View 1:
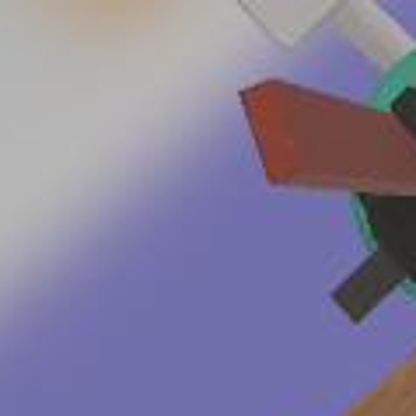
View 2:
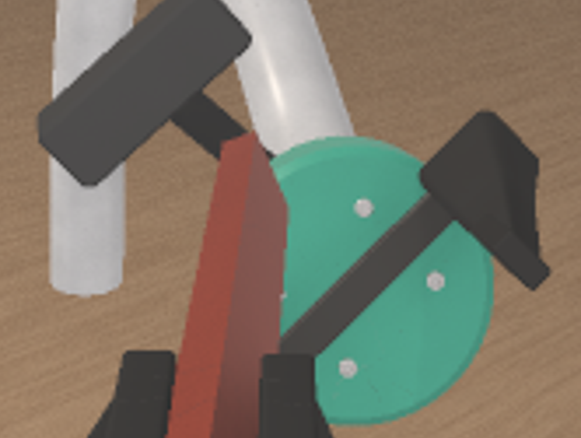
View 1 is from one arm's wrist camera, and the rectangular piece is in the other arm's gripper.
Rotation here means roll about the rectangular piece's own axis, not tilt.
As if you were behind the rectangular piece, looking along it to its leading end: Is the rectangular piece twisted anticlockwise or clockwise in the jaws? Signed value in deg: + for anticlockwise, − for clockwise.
+23

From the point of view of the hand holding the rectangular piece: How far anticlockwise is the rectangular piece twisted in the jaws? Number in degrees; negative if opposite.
+23

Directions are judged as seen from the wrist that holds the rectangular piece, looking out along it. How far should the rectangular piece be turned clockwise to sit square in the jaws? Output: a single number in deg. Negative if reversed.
+23

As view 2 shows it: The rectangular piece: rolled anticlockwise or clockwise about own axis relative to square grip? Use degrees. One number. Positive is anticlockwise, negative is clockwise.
+23
